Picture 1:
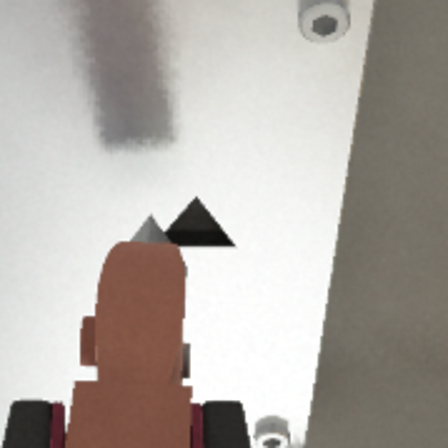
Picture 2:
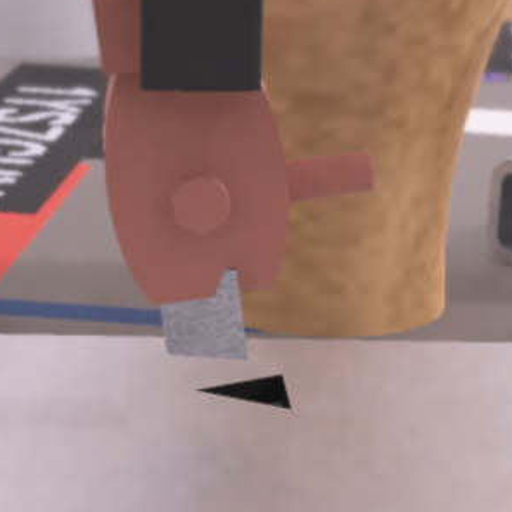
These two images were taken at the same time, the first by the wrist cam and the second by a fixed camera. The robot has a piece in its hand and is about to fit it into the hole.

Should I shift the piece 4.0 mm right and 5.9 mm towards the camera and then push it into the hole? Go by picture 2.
No. That move goes the wrong way. Swing the piece's rear end 9 deg right and 4 deg away from the camera, pivoting on its leading end. Shift the piece 4.0 mm right and 5.9 mm away from the camera. Then slide it straight in.
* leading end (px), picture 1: [150, 246]
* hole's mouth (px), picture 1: [194, 230]
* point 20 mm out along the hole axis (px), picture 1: [199, 358]
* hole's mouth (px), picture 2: [256, 391]
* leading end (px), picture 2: [219, 347]
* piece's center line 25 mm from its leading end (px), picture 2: [187, 110]
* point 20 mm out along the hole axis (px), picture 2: [265, 205]
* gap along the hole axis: 6.5 mm
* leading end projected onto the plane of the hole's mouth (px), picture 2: [216, 408]
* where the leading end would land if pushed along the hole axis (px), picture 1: [150, 206]

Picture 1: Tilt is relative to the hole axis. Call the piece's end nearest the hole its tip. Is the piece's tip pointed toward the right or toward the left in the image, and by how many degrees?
Toward the right, 3°
